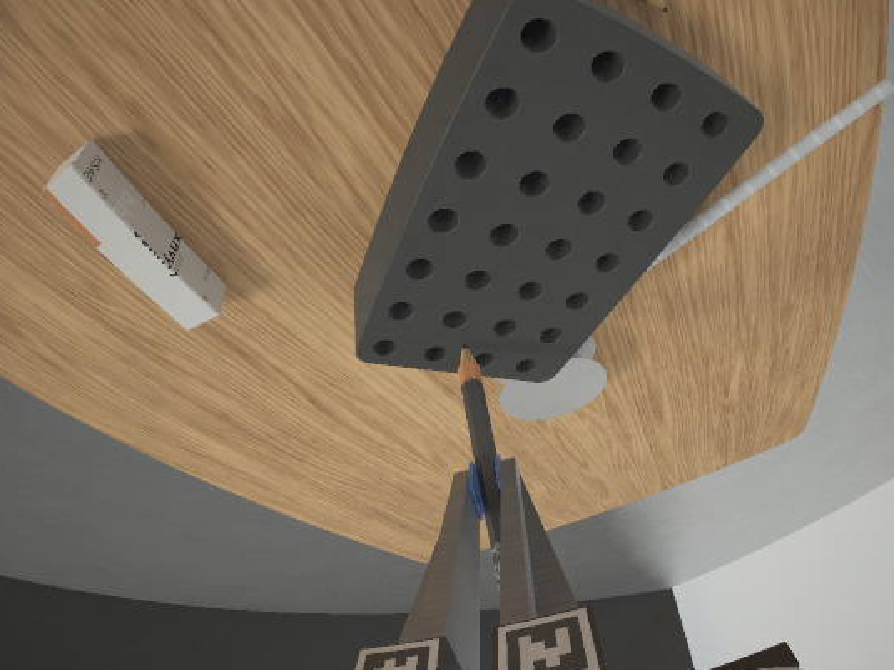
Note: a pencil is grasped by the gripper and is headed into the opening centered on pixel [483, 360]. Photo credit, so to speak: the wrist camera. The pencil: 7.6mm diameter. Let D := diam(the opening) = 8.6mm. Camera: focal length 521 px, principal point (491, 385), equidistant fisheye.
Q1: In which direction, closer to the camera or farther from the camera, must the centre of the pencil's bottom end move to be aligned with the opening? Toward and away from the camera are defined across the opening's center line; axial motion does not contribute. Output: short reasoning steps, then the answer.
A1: Leading end at (464, 344), opening at (483, 360)
Gap along the axis ≈ 0.2 mm
Pushed straight in, it lands at (463, 344)
Its miss has a component of 20.0 px closer to the camera
Scale that way ≈ 1.61 px/mm
Offset = 20.0 / 1.61 = 12.4 mm
So: farther
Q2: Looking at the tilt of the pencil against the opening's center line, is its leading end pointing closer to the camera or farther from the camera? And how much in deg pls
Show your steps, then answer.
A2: If it were straight, the pencil would be seen about 52° from end-on
It's seen about 58° from end-on
Its tail end leans 58 - 52 = 6° farther from the camera, so its leading end points closer to the camera
So: closer, 6°
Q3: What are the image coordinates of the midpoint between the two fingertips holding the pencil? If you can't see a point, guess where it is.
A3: (489, 475)
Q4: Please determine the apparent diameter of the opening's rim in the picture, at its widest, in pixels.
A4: 23 px
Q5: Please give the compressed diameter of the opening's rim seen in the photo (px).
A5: 13 px
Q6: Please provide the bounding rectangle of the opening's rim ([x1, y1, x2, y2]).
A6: [472, 353, 494, 367]
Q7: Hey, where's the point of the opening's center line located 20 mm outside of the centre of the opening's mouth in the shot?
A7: (492, 405)
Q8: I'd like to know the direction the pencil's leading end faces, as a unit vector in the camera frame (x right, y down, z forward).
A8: [-0.18, -0.87, 0.46]
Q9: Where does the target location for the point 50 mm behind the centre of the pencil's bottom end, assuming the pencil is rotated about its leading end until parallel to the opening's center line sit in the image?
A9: (488, 470)
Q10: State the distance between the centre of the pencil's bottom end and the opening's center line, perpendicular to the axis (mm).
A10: 13.7 mm
